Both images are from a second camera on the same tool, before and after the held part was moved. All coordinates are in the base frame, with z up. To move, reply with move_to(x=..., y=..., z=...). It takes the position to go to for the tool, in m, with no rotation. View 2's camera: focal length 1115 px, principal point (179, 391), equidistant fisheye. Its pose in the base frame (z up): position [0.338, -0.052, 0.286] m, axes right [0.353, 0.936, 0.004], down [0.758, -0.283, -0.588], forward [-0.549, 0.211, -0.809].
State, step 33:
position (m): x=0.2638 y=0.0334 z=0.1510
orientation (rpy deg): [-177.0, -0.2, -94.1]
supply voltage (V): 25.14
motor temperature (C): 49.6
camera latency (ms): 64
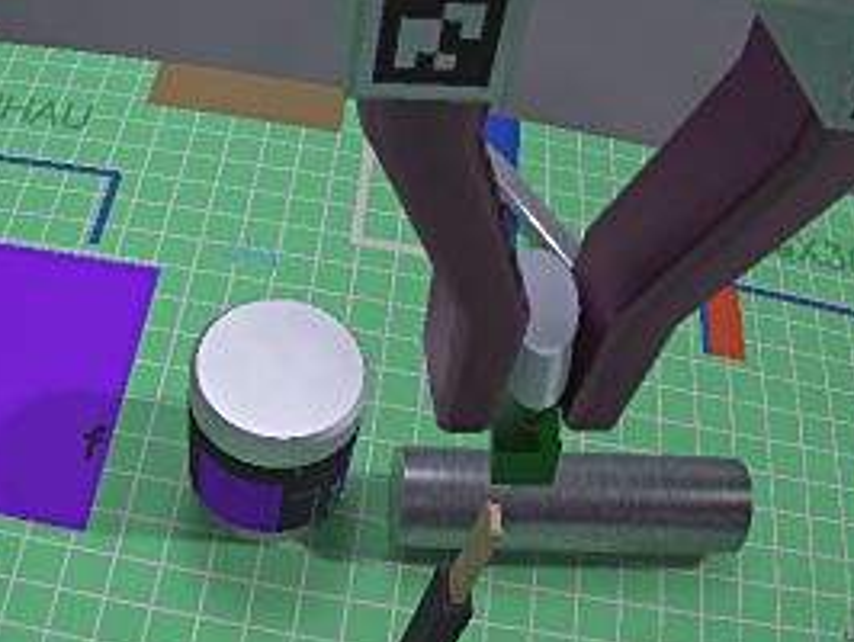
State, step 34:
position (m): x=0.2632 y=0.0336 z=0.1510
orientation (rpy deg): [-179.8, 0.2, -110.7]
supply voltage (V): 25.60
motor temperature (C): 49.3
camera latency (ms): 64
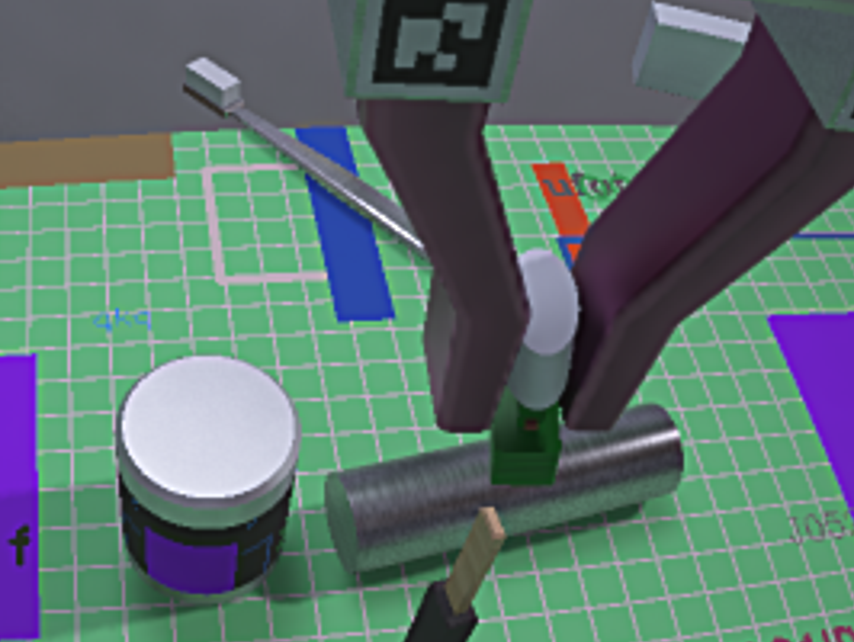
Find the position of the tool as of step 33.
x=0.2638 y=0.0334 z=0.1510
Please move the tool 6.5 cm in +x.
move_to(x=0.3282, y=0.0336, z=0.1510)
